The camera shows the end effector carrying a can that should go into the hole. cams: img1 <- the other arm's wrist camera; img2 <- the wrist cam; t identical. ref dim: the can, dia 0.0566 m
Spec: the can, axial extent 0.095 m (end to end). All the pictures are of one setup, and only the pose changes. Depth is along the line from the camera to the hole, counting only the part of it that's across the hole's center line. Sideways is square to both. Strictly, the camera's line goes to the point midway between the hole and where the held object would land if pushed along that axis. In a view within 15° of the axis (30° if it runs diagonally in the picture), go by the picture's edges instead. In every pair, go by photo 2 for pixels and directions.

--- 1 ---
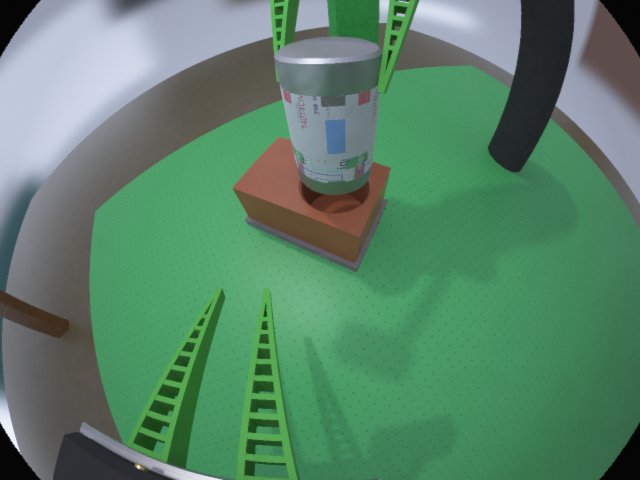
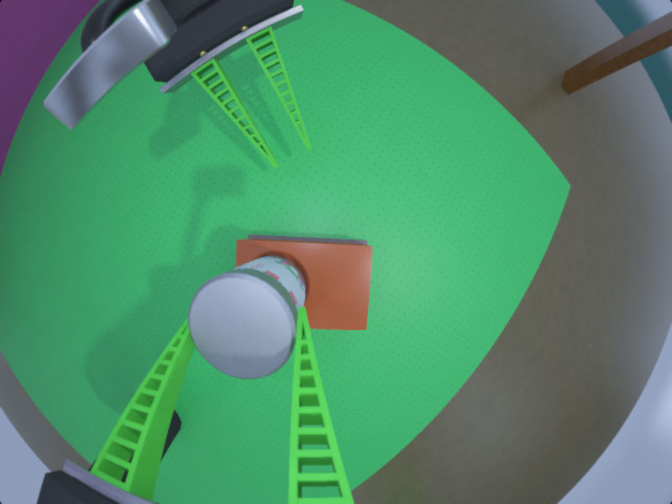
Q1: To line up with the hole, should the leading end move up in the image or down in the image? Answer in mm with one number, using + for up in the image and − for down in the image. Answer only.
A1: 0.3
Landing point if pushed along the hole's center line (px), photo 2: [275, 285]

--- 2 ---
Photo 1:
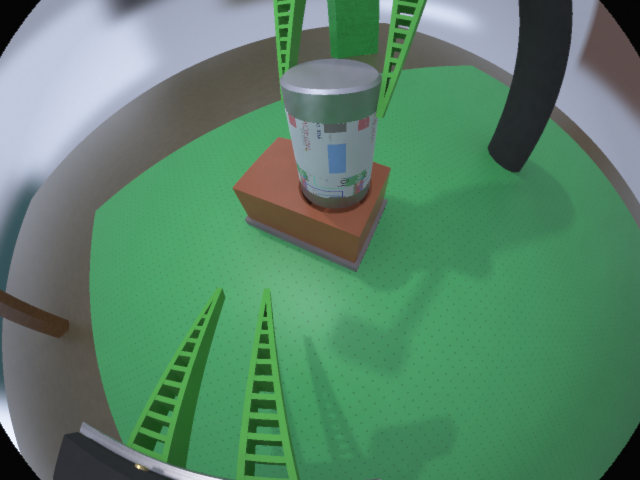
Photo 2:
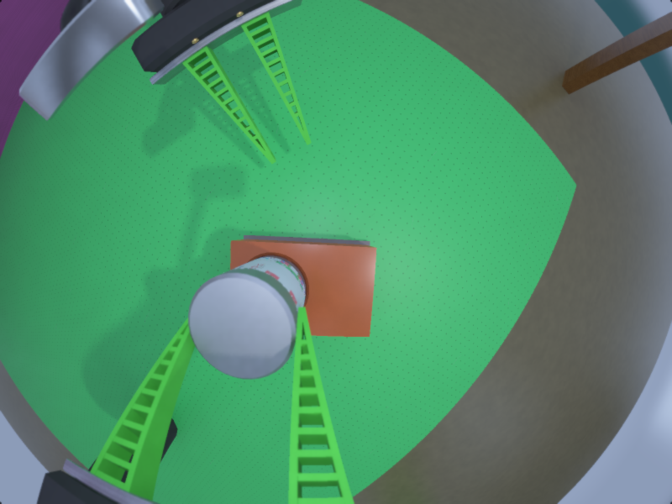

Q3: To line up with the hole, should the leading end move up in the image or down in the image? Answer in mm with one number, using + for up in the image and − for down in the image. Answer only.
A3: 0.0
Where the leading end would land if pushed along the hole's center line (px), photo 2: [272, 289]

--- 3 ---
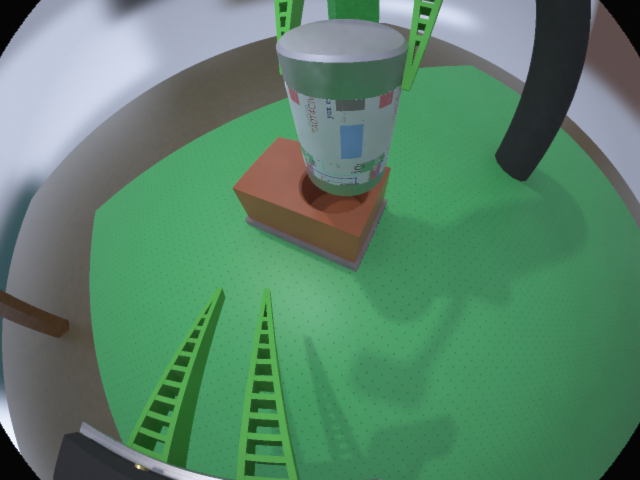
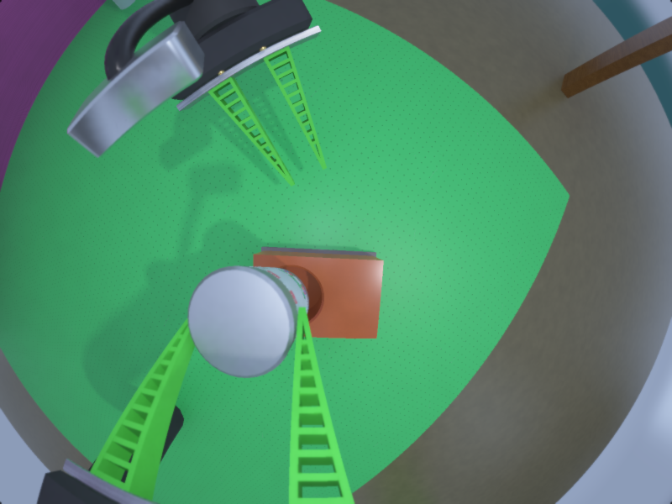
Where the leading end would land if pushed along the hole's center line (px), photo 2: [280, 293]
